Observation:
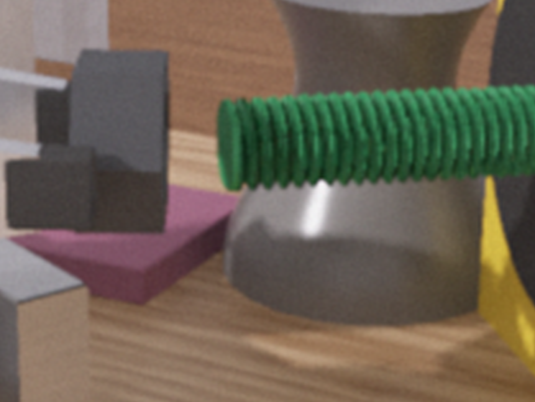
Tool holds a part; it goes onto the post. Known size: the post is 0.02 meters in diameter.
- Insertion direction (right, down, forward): [0.94, -0.05, 0.33]
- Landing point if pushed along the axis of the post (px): (229, 138)
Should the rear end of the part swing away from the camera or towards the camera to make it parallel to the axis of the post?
Towards
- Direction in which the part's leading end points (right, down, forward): [0.99, 0.01, 0.14]
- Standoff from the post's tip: 12.4 mm
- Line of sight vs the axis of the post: 79°
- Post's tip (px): (224, 145)
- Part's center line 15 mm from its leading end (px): (88, 140)
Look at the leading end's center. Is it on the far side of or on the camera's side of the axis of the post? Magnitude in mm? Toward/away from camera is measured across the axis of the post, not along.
Unclear from this view: somewhere between 12.0 mm to the camera's side and 0.0 mm. A closer look or another angle would help.
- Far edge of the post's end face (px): (215, 145)
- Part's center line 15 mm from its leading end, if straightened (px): (88, 145)
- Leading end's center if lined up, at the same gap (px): (162, 148)
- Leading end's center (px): (166, 141)
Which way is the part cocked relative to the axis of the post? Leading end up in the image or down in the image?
Down
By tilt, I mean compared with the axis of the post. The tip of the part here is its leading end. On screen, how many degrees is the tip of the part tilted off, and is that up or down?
4°, down
